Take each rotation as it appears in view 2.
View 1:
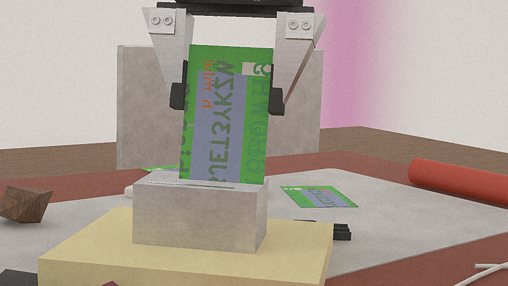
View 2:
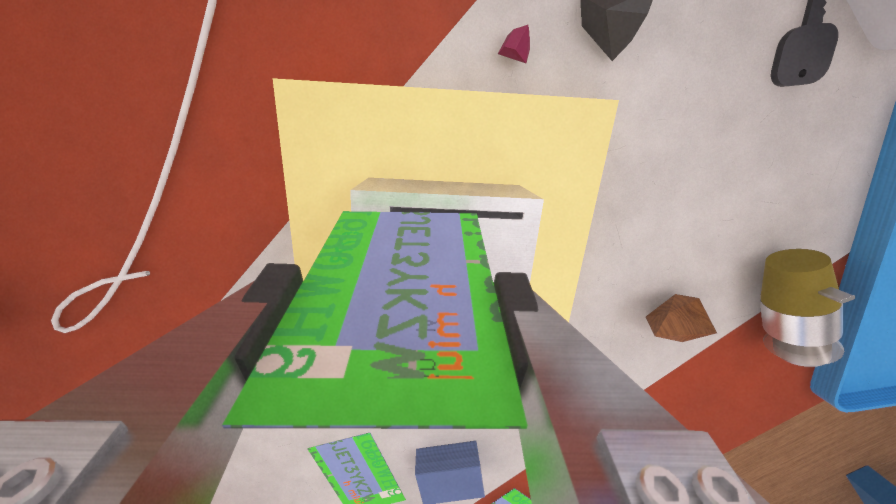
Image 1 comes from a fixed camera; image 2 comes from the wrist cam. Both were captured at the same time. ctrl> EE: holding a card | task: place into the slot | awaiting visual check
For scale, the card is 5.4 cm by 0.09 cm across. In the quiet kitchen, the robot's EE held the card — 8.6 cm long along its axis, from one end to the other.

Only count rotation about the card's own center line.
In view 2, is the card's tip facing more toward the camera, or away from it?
away

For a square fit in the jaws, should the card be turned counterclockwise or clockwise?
clockwise
